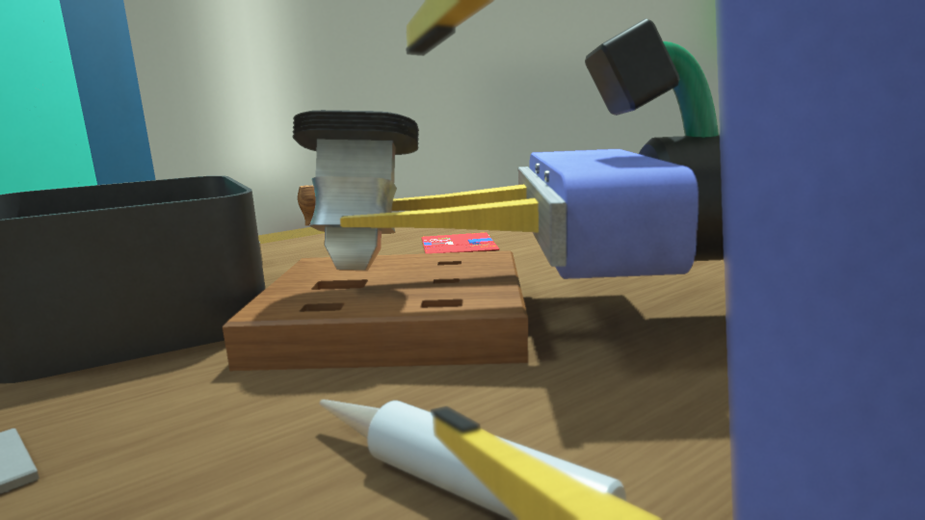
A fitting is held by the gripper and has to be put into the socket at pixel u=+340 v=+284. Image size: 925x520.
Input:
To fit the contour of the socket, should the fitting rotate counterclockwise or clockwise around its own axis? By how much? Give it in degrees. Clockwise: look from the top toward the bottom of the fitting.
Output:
1° clockwise
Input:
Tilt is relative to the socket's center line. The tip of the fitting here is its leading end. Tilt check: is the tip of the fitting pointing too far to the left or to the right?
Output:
left
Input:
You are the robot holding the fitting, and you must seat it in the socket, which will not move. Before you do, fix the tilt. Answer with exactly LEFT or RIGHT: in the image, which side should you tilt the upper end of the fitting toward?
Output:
LEFT
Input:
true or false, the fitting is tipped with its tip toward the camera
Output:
true
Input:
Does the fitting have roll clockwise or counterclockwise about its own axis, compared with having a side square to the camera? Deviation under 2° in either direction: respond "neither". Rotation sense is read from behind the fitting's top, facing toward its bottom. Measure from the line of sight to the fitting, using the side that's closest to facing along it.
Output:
Clockwise
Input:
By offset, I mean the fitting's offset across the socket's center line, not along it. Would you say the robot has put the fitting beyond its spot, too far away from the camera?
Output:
No
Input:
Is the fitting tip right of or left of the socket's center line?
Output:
Right
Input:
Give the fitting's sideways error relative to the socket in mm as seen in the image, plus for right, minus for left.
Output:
+6.3 mm
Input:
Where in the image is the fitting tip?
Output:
(352, 270)
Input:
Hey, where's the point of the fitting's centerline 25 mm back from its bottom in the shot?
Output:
(354, 216)
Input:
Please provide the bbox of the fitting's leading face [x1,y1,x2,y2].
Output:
[336, 269, 368, 271]
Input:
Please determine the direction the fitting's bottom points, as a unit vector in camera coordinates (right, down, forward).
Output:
[-0.03, 1.00, -0.07]
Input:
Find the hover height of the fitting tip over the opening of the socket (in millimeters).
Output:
11.6
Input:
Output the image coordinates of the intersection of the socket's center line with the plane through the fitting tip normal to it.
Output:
(337, 261)
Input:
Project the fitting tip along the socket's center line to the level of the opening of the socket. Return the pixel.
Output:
(354, 294)
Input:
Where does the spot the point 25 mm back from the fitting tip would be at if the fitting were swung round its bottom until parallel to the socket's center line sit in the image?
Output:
(347, 217)
